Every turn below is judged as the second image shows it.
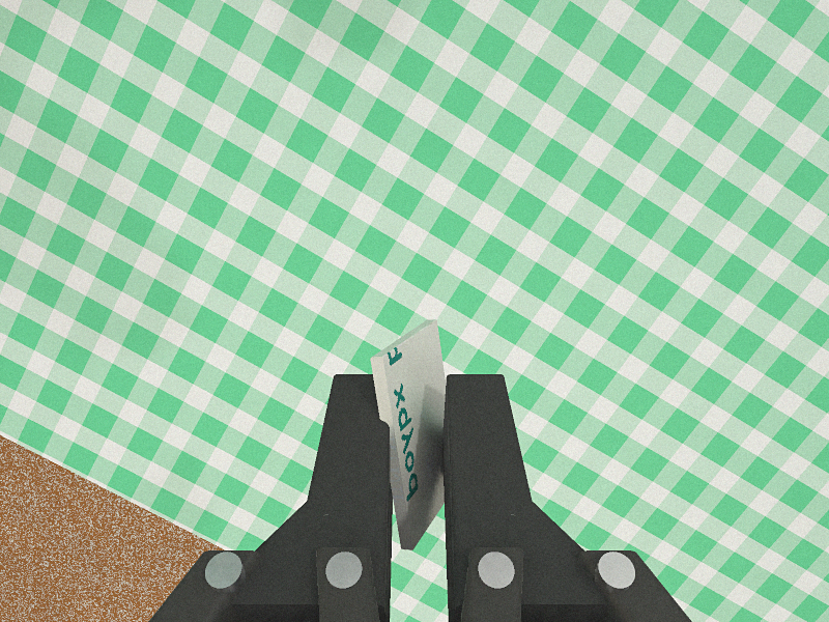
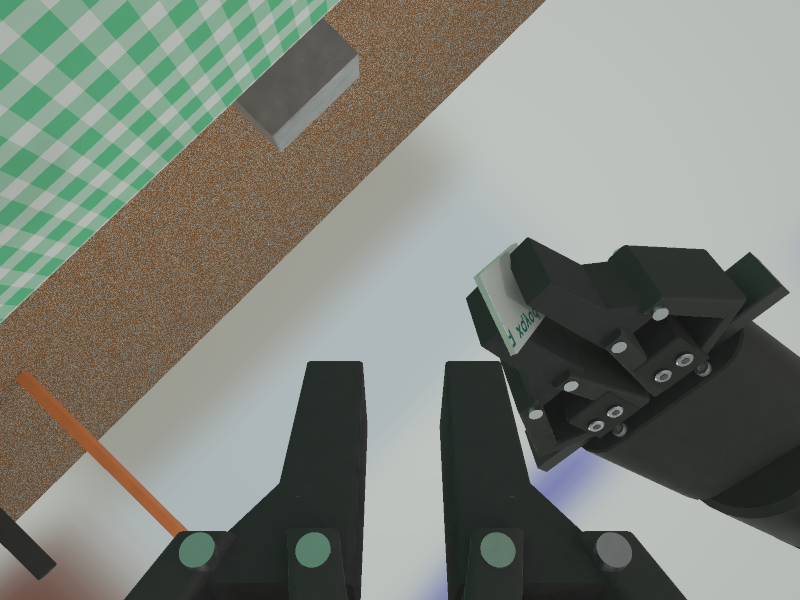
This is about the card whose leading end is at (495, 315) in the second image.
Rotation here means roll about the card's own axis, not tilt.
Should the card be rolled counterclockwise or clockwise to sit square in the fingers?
Counterclockwise
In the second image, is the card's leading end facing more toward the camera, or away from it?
Toward
